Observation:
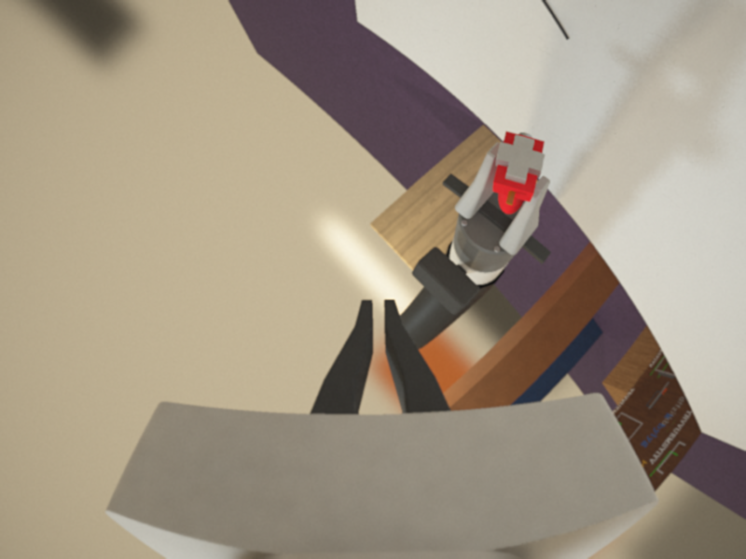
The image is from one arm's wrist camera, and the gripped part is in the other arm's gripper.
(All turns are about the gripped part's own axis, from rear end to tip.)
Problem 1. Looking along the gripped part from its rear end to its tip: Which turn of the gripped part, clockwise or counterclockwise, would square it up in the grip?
Counterclockwise
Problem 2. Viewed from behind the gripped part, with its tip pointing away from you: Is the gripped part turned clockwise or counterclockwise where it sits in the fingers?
Clockwise
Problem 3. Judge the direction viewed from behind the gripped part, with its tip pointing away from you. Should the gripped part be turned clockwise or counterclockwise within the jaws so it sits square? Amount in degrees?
23° counterclockwise
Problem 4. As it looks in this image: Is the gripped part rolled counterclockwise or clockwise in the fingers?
Counterclockwise
